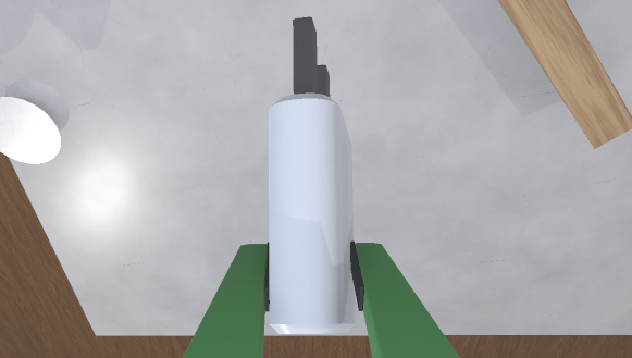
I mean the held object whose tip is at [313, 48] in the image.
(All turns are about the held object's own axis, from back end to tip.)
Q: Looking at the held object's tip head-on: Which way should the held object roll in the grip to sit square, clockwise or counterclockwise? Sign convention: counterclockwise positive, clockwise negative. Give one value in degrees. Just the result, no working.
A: +11
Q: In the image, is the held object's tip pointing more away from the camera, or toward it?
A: Away
